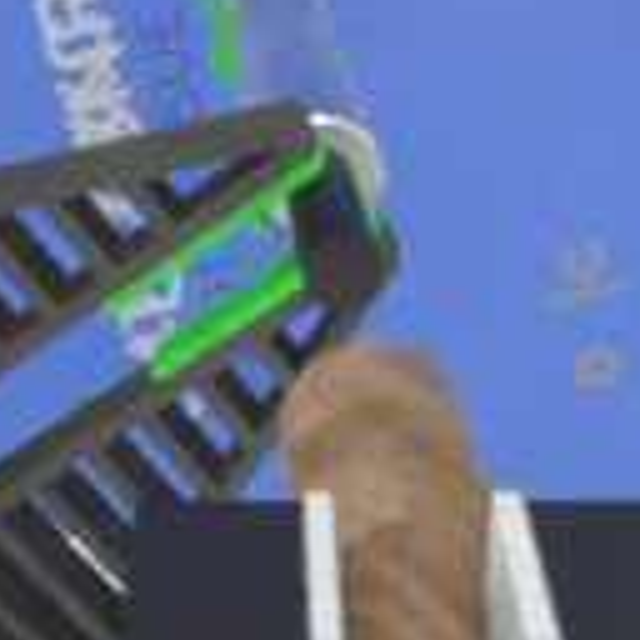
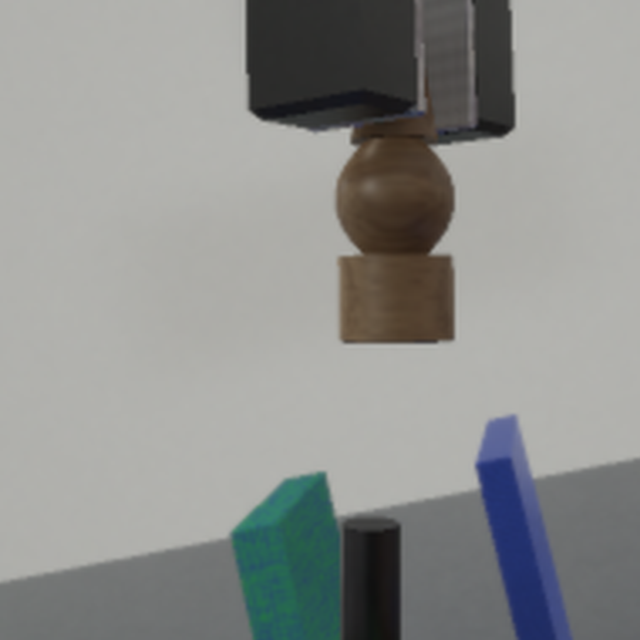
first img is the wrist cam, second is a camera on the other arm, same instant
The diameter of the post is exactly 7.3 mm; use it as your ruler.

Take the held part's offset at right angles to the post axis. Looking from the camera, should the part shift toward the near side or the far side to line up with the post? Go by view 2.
Far side
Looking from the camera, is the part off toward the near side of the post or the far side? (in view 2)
Near side
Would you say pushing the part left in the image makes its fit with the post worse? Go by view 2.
No
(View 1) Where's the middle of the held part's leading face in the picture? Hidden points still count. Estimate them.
[370, 423]
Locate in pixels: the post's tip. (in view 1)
[342, 272]
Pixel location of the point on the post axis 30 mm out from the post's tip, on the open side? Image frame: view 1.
[379, 424]
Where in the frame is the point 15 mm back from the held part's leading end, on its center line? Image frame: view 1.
[389, 517]
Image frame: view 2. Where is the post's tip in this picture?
[370, 523]
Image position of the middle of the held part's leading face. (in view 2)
[396, 341]
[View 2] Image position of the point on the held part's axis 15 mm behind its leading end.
[395, 221]
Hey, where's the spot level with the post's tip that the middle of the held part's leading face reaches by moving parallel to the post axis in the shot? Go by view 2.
[397, 527]
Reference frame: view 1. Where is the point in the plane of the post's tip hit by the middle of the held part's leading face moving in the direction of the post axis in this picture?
[344, 313]
